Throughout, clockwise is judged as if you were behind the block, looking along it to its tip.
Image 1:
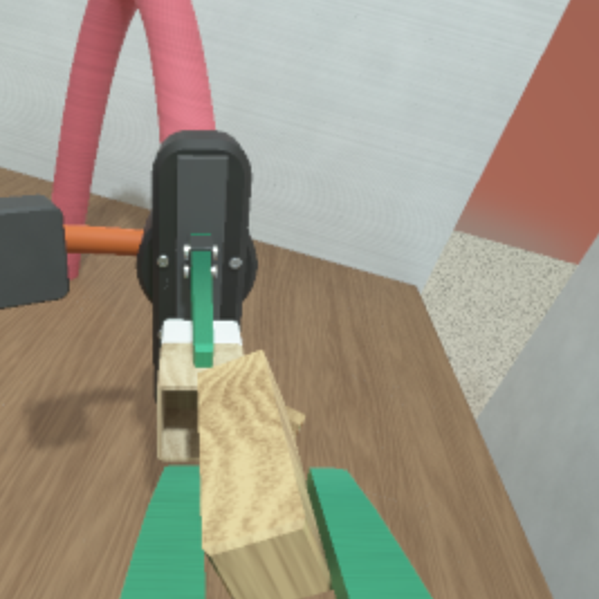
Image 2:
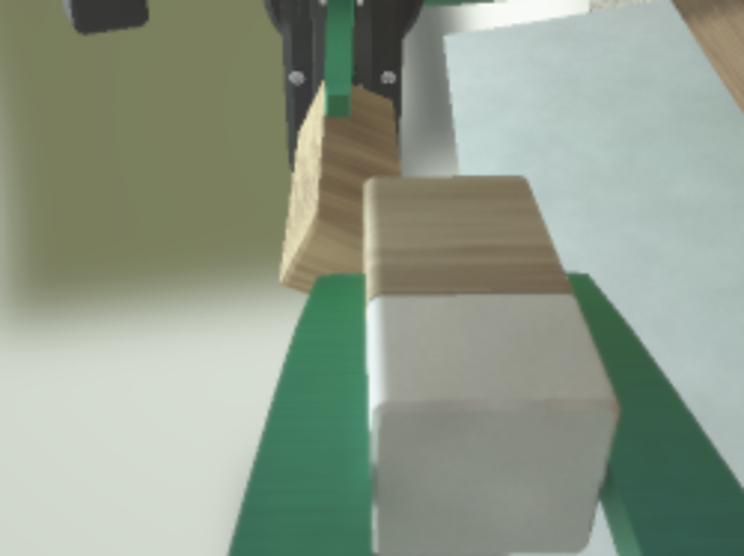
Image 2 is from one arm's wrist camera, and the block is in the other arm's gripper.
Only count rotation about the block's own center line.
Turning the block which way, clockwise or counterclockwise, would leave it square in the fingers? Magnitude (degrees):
24° clockwise

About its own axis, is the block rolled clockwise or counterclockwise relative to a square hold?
Counterclockwise
